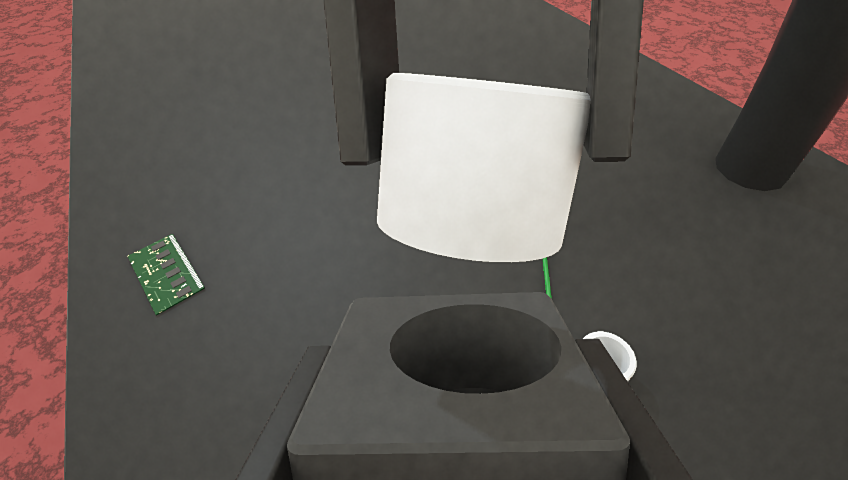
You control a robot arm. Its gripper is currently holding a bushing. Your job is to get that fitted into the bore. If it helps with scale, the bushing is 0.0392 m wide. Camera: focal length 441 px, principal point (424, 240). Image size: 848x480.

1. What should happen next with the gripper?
Swing the bushing's back end 8.9° left, pivoting on its leading end. Shift the bushing 1 mm right and 2 mm to the far side. Then slide it straight in.
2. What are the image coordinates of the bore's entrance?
(473, 340)
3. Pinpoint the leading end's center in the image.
(468, 226)
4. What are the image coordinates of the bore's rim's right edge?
(559, 341)
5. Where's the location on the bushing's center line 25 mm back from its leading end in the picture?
(485, 106)
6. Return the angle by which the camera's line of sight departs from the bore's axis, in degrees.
59.9°
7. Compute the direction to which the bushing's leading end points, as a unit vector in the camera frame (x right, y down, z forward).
[-0.10, 0.94, 0.33]
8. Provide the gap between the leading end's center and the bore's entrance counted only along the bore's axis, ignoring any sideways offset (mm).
29 mm
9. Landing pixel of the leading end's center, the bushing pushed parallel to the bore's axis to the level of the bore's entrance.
(471, 346)
